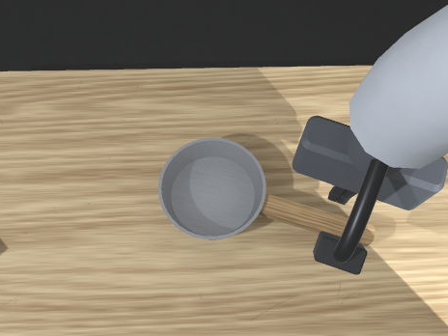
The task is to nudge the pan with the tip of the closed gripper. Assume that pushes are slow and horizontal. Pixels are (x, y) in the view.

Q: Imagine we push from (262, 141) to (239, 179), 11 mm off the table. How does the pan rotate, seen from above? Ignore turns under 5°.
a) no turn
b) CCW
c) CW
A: a
